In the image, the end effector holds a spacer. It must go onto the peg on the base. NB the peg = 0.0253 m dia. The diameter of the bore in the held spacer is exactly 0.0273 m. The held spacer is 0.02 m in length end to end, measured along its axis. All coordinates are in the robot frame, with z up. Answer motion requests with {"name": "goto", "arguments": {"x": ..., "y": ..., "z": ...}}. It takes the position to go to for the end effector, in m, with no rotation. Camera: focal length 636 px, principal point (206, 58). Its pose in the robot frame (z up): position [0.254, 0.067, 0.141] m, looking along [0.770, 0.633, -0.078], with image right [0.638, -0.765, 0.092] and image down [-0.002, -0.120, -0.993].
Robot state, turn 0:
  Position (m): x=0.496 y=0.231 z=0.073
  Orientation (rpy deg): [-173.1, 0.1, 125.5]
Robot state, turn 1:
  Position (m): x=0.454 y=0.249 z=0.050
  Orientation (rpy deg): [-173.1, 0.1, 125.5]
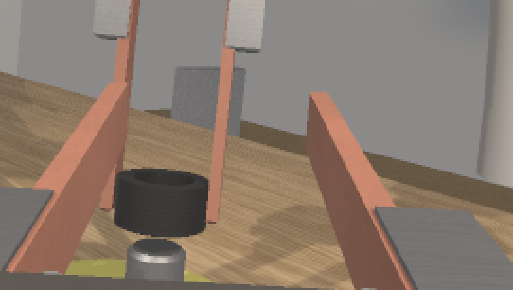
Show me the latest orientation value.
[-173.1, 0.1, 125.5]
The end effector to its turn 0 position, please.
{"name": "goto", "arguments": {"x": 0.496, "y": 0.231, "z": 0.073}}
